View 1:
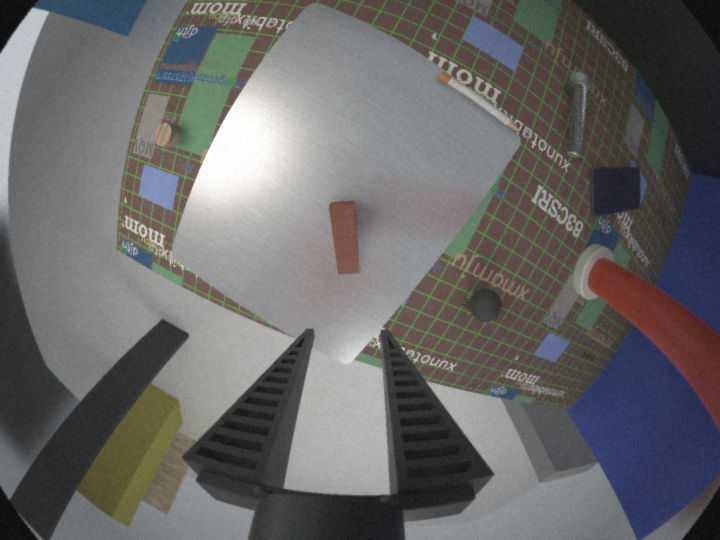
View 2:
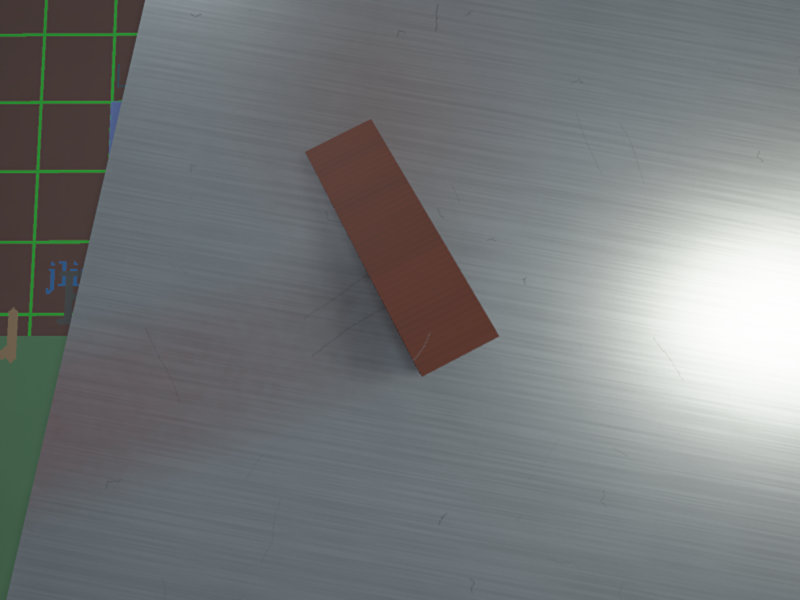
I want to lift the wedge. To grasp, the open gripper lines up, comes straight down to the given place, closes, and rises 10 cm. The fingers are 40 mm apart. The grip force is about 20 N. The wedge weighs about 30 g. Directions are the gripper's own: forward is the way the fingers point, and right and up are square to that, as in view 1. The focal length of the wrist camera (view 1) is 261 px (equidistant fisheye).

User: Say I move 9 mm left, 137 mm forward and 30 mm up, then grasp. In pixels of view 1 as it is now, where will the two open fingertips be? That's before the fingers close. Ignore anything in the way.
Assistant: (326, 232) and (364, 232)

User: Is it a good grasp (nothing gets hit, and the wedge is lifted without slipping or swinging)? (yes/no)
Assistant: no

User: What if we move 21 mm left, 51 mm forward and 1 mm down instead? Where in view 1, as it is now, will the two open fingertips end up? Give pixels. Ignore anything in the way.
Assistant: (299, 295) and (349, 296)

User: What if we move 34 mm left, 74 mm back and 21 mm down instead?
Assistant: (227, 445) and (307, 459)

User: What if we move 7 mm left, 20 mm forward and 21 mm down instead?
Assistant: (312, 340) and (367, 341)

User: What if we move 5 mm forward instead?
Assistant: (315, 328) and (379, 328)

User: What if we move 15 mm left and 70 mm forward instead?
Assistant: (311, 285) and (358, 285)

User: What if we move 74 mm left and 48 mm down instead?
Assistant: (228, 376) and (276, 382)

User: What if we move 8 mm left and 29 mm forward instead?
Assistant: (310, 308) and (367, 309)

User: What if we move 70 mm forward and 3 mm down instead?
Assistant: (328, 287) and (375, 287)
